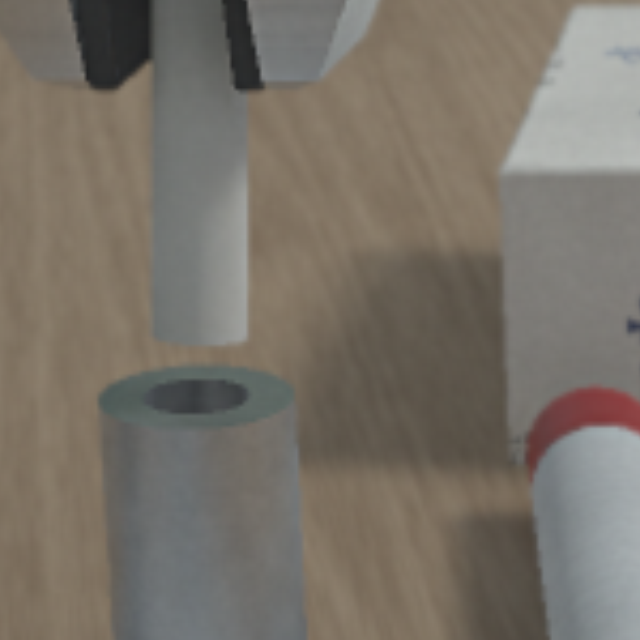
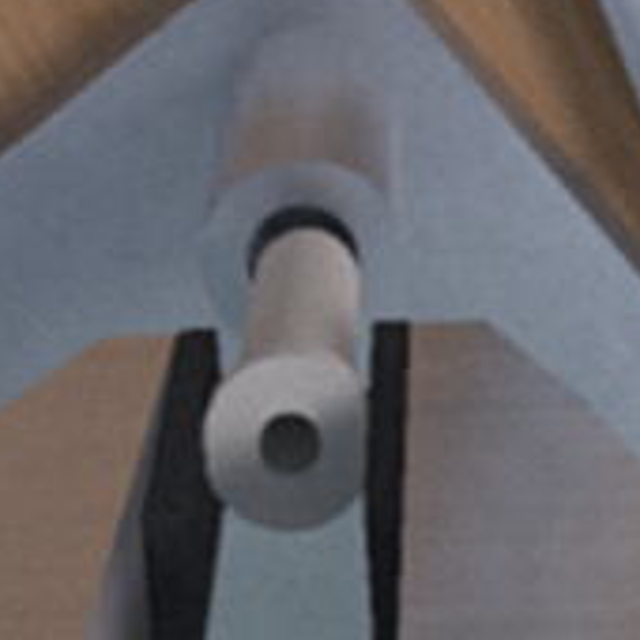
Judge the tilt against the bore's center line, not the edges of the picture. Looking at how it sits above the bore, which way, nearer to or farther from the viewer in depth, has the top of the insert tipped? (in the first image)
Away from the viewer
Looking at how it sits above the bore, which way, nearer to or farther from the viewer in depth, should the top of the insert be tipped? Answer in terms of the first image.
Toward the viewer
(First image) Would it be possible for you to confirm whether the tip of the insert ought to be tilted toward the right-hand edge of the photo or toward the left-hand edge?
It ought to be tilted toward the right-hand edge.
